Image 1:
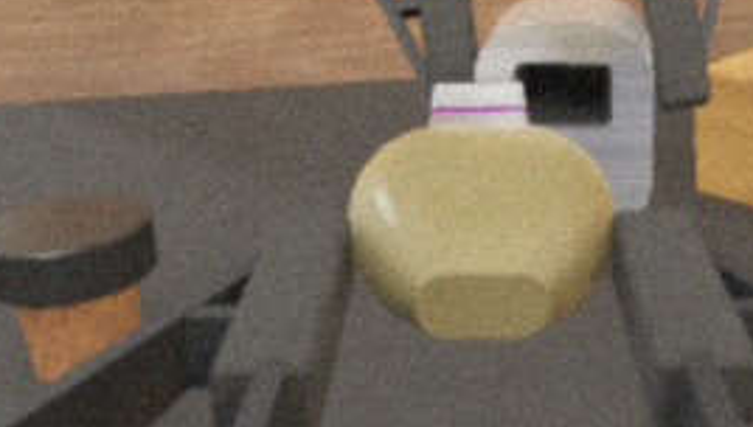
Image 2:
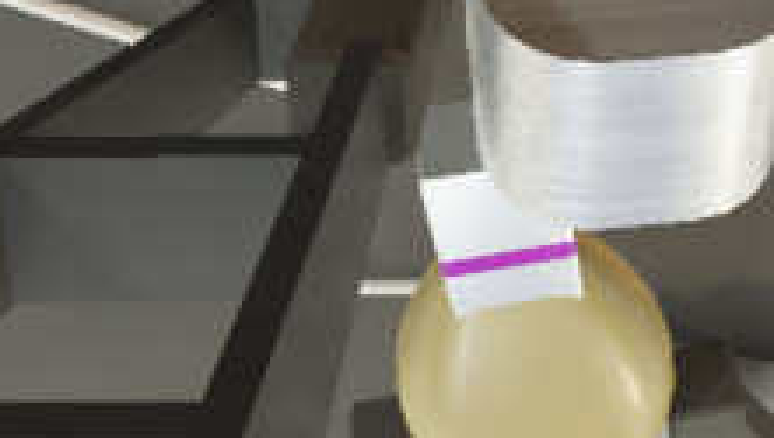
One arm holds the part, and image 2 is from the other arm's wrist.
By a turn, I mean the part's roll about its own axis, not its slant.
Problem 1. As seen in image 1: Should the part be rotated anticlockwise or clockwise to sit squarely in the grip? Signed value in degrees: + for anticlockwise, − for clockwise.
0
